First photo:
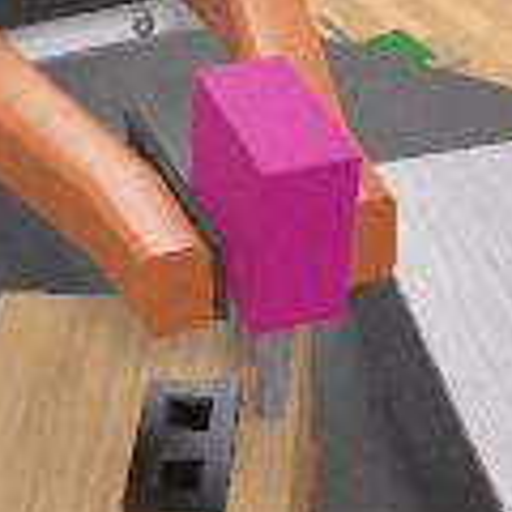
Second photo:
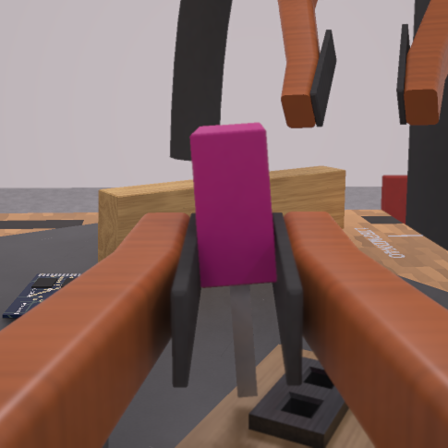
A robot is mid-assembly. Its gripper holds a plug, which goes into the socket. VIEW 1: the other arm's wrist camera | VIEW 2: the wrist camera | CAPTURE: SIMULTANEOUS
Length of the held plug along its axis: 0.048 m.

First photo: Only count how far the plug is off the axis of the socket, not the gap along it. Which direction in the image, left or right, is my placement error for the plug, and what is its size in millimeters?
Right, 11.3 mm
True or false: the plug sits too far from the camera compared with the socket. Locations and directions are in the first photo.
True
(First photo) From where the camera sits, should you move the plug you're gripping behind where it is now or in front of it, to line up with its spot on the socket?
In front
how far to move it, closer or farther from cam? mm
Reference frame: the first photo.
closer, 6.4 mm
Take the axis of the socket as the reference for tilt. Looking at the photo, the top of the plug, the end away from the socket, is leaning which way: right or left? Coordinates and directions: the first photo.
right
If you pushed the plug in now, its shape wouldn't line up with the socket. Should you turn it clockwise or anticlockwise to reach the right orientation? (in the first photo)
Turn it clockwise.
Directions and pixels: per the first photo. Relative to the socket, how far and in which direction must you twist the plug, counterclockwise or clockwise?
Twist it 26° clockwise.
